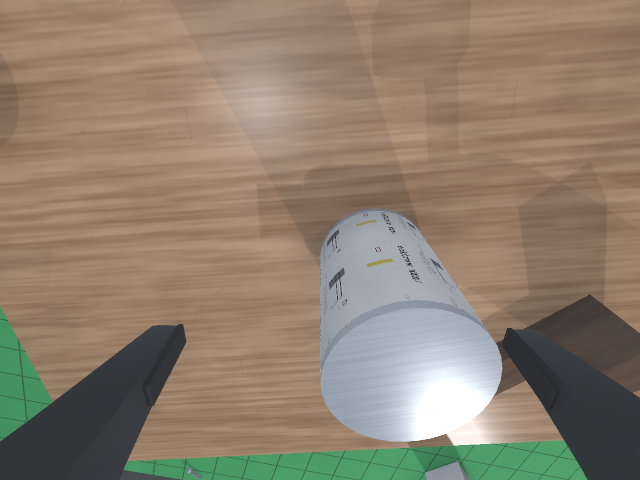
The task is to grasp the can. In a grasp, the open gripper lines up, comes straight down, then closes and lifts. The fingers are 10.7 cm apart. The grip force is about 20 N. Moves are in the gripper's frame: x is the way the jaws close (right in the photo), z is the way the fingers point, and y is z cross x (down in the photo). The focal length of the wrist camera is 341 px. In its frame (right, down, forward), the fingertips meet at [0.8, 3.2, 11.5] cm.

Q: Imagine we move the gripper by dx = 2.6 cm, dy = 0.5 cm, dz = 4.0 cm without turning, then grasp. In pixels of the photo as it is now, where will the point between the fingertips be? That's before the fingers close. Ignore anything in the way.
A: [395, 285]

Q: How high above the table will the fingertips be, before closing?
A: 8.2 cm

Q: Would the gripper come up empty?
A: Yes.

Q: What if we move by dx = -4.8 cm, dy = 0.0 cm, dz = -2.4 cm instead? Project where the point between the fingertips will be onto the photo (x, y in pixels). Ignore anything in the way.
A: [171, 392]

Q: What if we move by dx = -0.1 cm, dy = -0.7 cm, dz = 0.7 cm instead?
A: [341, 305]

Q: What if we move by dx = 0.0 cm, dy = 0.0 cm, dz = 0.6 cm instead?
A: [344, 323]

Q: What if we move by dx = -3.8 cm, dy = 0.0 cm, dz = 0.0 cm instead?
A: [232, 333]
